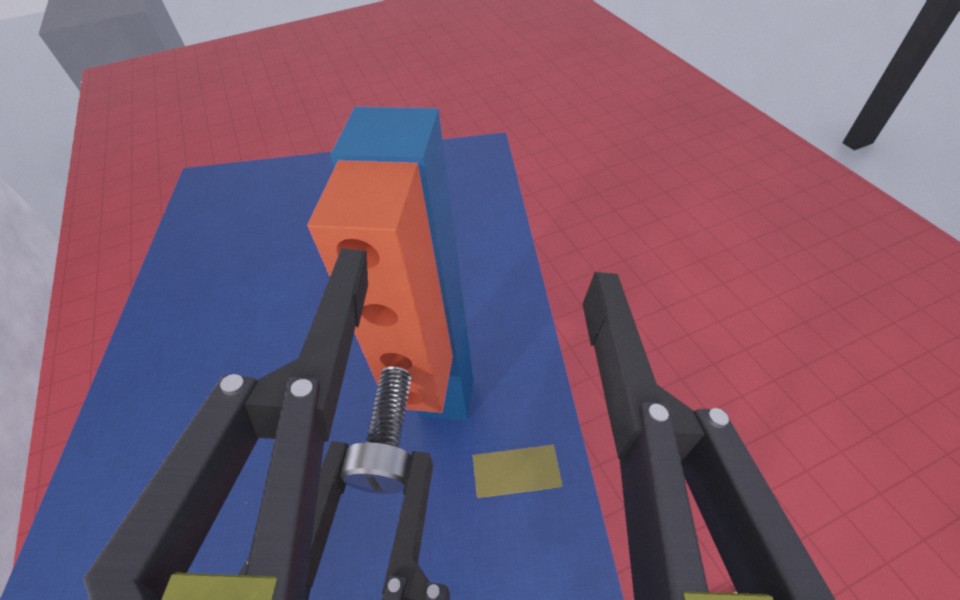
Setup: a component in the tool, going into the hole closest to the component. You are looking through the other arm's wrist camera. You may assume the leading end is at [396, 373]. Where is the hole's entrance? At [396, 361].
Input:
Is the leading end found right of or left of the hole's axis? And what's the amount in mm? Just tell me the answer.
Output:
1.8 mm right
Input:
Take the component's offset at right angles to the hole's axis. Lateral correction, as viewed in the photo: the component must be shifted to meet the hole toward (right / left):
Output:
Left
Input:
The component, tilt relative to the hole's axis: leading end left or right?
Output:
left
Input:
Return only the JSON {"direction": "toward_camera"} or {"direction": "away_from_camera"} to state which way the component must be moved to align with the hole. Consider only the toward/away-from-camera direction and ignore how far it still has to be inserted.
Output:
{"direction": "toward_camera"}
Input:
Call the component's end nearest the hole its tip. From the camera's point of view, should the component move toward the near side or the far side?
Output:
Toward the near side.
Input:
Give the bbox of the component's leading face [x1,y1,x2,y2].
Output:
[382, 366, 410, 380]
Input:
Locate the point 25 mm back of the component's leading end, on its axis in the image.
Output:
[387, 419]
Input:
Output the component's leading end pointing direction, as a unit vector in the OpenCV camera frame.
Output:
[0.07, -0.79, 0.61]
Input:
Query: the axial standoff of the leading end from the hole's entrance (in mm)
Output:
3.9
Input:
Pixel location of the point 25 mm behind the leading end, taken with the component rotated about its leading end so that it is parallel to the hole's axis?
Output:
[385, 418]
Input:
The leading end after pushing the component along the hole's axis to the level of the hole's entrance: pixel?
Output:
[398, 366]
